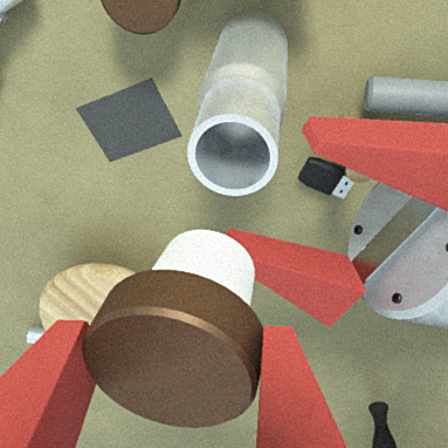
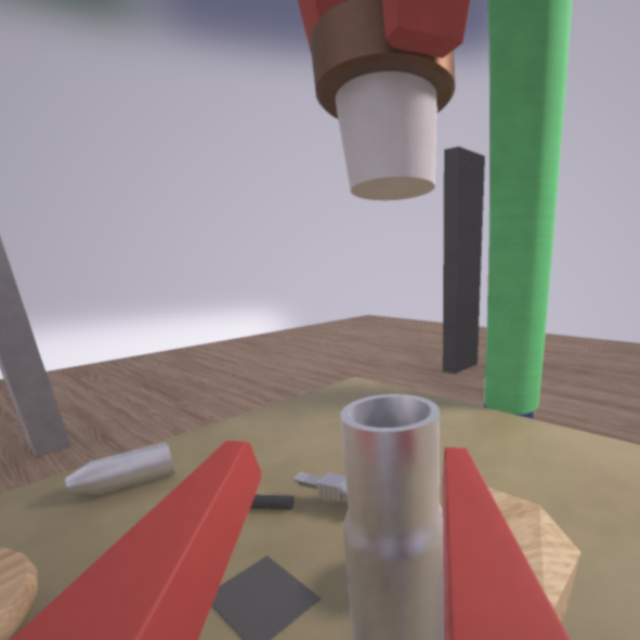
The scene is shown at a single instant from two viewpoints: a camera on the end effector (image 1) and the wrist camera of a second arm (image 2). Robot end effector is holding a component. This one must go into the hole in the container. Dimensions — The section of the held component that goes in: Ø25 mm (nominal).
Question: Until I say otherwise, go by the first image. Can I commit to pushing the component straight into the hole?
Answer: No. Swing the component's back end 7° right, pivoting on its leading end. Move the component 1 mm right and 3 mm away from the camera. Then guide it straight in.
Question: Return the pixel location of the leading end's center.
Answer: (209, 267)
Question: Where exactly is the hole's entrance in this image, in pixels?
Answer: (232, 157)
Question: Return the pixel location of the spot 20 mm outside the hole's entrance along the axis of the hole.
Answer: (226, 187)
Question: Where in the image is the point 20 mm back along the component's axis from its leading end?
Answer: (186, 327)
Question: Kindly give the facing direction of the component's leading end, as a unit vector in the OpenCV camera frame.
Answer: [0.15, -0.60, 0.78]
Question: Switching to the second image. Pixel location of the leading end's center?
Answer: (393, 189)
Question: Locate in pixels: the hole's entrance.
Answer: (390, 410)
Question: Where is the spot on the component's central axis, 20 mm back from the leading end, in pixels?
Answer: (386, 104)
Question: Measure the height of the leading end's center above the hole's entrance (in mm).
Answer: 63 mm
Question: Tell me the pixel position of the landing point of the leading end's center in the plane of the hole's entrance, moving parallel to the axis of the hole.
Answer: (400, 408)
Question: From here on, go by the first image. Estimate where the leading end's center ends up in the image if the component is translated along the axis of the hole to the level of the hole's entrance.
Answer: (232, 148)
